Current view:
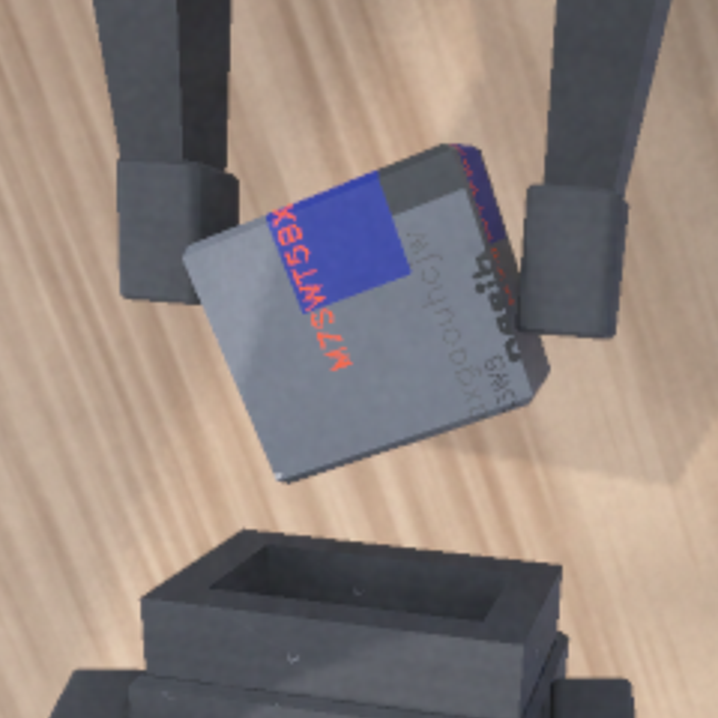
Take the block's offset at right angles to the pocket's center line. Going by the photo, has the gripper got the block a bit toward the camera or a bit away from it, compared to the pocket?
A bit away from the camera, 2.6 mm.
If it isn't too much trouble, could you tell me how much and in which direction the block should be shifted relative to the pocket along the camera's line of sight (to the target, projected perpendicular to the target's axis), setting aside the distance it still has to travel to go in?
2.6 mm toward the camera
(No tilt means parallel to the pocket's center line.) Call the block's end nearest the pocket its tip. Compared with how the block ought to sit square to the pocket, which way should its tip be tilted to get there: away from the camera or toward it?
Away from the camera
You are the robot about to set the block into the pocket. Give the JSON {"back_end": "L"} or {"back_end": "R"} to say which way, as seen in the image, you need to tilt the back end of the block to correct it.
{"back_end": "R"}
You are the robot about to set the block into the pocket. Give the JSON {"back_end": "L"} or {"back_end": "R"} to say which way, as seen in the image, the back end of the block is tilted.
{"back_end": "L"}
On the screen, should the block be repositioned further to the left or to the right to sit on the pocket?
It should be repositioned further to the left.
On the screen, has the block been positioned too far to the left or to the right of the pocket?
It has been positioned too far to the right.
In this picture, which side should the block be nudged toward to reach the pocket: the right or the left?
It should be nudged toward the left.
